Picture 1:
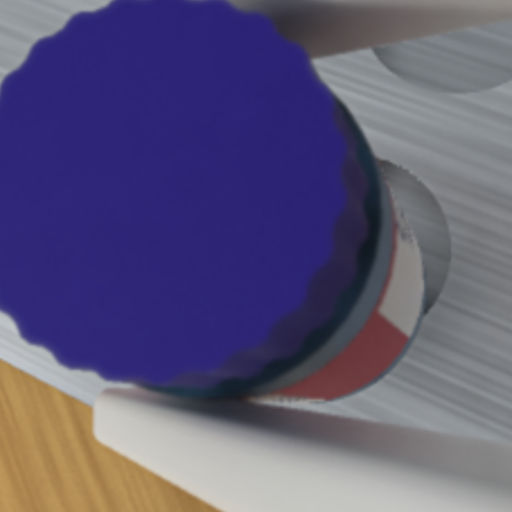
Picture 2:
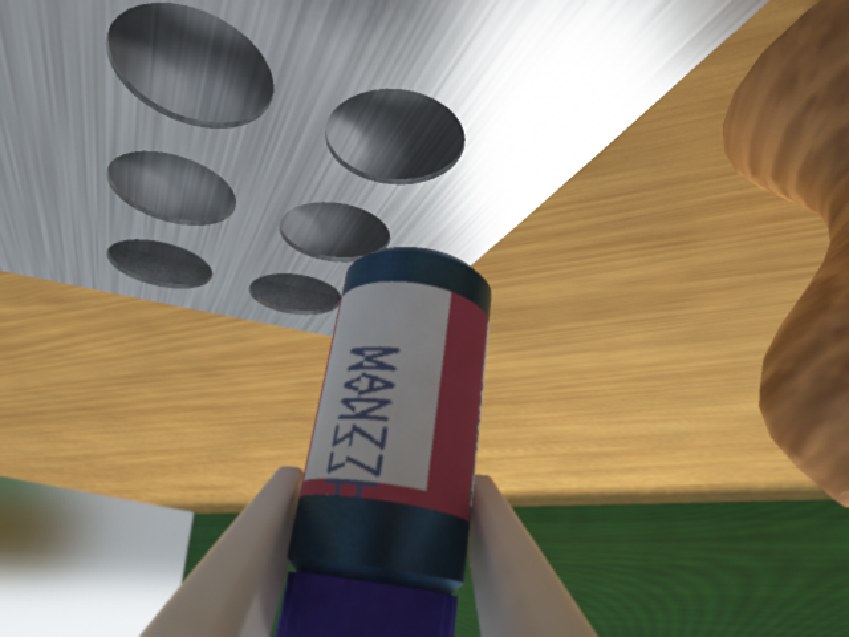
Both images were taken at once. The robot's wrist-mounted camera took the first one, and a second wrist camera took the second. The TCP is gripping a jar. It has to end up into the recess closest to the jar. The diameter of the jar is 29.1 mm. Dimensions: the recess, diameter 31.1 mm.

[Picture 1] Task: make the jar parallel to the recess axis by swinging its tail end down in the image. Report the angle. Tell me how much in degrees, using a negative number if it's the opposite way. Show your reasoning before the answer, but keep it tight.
Leading end at [308, 290]
50 mm back along its center line: [208, 226]
If it were straight, that would be at [208, 287]
The difference has a component of 60.5 px up in the image
At about 11.76 px/mm, that's 60.5 / 11.76 = 5.1 mm
Its tail end leans asin(5.1 / 50) = 6° that way, so its leading end points down in the image
=> +6
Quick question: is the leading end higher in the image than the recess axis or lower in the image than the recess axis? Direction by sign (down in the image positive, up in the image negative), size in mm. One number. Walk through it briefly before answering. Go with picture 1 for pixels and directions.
Leading end at [308, 290], recess at [346, 251]
Gap along the axis ≈ 34.5 mm
Pushed straight in, it lands at [344, 291]
Its miss has a component of 40.5 px down in the image
Scale that way ≈ 6.27 px/mm
Offset = 40.5 / 6.27 = 6.5 mm
=> +6.5
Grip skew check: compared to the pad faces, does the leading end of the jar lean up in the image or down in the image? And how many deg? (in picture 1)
Down, 6°
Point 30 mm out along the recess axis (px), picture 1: [316, 241]
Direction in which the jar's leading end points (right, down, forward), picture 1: [0.40, 0.12, 0.91]
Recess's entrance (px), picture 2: [395, 141]
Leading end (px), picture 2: [419, 280]
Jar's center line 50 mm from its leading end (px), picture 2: [379, 543]
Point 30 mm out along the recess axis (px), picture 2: [388, 258]
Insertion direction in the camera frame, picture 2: [0.03, -0.91, 0.41]
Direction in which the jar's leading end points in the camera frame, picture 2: [0.13, -0.90, 0.41]
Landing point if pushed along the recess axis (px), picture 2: [424, 143]
